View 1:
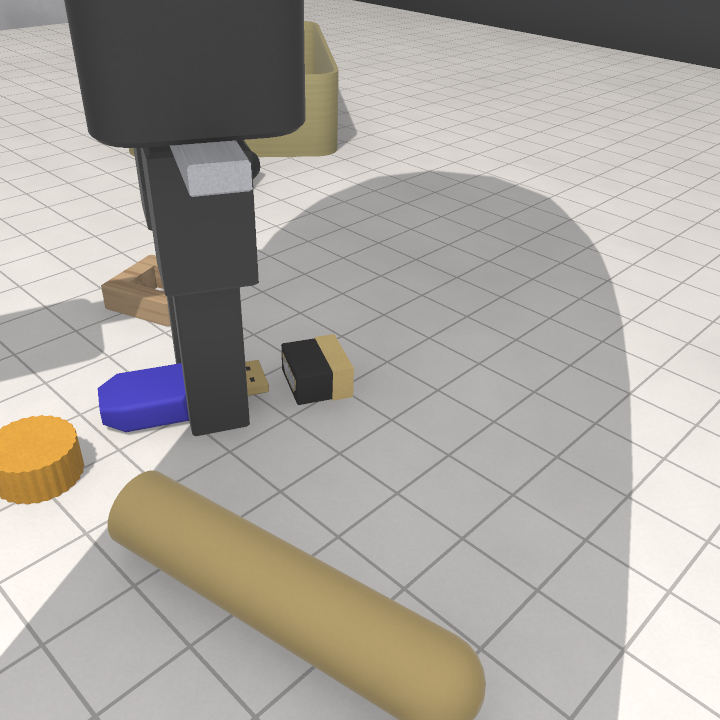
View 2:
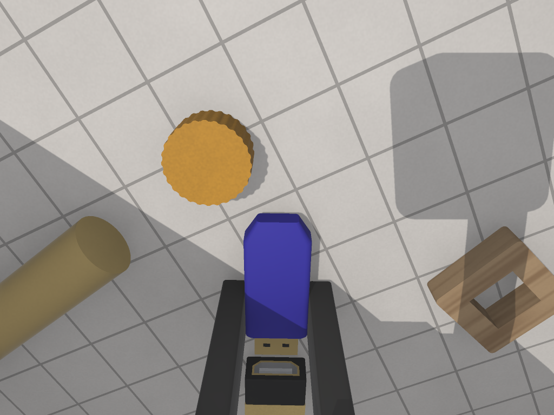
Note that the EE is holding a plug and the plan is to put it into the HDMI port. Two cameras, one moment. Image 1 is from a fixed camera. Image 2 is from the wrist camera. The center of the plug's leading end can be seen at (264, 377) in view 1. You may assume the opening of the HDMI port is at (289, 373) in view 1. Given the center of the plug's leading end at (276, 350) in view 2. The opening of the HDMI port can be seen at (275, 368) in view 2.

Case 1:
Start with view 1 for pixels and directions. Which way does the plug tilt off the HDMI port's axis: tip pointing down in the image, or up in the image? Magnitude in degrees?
0°

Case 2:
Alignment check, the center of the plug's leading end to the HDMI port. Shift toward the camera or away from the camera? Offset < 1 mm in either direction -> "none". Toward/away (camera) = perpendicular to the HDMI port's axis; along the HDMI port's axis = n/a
none
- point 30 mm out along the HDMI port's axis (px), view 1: (193, 389)
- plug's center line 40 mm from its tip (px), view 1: (132, 400)
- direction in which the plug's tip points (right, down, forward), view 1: [0.94, -0.16, 0.29]
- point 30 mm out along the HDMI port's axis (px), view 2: (277, 295)
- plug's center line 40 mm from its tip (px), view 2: (277, 245)
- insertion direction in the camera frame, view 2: [-0.02, 0.90, 0.43]
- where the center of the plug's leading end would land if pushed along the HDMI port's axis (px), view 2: (275, 368)
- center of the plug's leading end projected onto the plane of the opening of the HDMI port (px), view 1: (289, 373)
